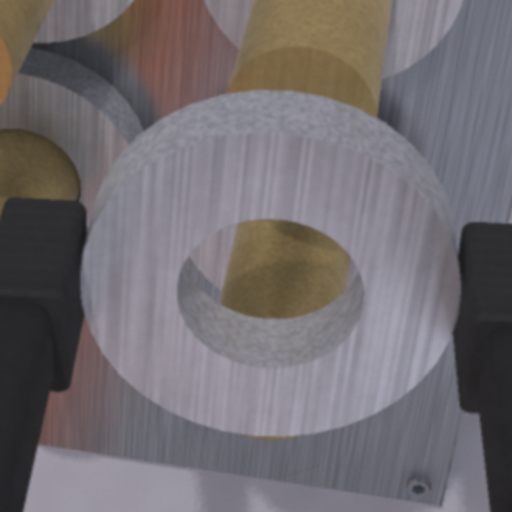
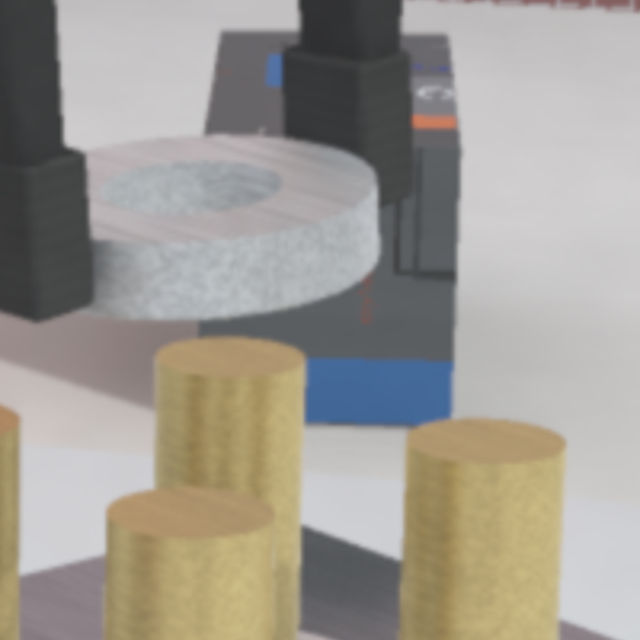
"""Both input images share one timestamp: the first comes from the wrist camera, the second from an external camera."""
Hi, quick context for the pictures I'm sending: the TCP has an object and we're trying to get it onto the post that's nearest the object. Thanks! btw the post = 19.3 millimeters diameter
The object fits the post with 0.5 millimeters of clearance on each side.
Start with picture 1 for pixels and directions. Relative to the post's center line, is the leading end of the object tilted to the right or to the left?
Left

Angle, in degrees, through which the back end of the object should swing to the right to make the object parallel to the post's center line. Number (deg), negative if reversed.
-5

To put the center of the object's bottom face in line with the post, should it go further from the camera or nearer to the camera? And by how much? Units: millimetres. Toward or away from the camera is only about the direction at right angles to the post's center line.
0.0 mm

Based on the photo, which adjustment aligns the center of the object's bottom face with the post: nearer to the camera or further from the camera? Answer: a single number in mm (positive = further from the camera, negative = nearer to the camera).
0.0
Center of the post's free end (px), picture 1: [300, 114]
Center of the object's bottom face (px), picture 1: [272, 248]
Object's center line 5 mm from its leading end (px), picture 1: [271, 275]
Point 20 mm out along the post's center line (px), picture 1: [282, 202]
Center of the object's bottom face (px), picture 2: [195, 262]
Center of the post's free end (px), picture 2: [190, 512]
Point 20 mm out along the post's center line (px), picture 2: [193, 342]
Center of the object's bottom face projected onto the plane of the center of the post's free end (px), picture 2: [190, 512]
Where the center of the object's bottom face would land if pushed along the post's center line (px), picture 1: [300, 115]

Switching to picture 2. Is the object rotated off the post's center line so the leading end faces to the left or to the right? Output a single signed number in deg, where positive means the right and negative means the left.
4

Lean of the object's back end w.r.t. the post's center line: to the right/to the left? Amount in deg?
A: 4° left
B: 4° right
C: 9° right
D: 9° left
A

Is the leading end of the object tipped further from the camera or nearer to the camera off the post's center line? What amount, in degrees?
Further, 4°

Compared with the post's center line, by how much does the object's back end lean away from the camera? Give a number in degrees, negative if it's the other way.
-4
